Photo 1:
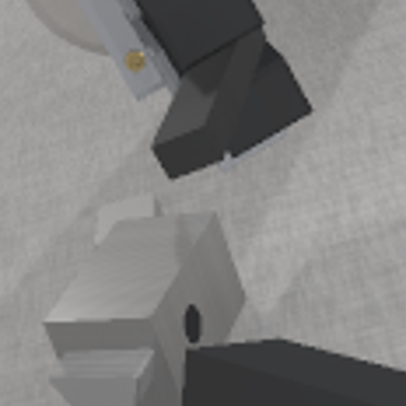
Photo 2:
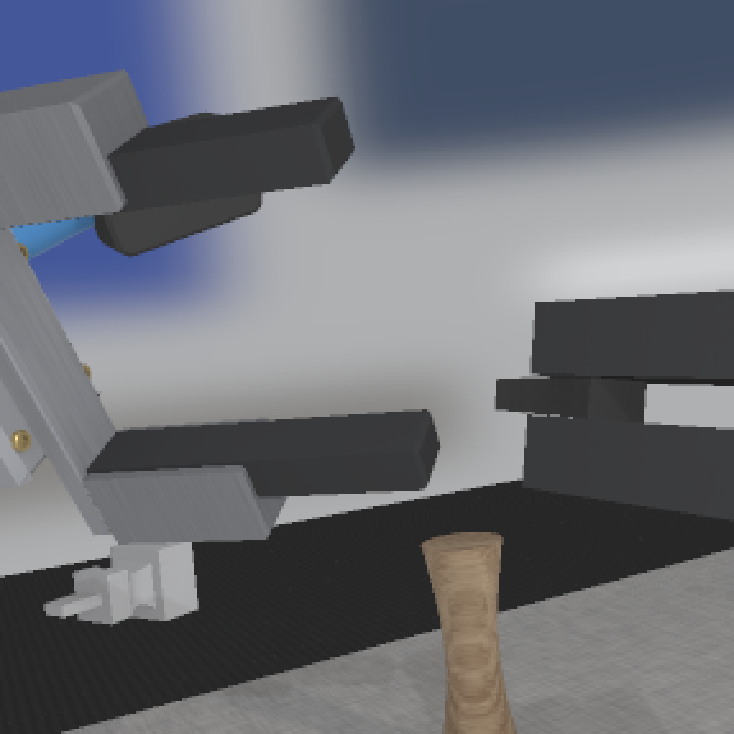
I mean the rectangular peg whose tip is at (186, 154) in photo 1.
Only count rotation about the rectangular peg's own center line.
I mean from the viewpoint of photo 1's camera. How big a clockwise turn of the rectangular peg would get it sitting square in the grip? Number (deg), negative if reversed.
0
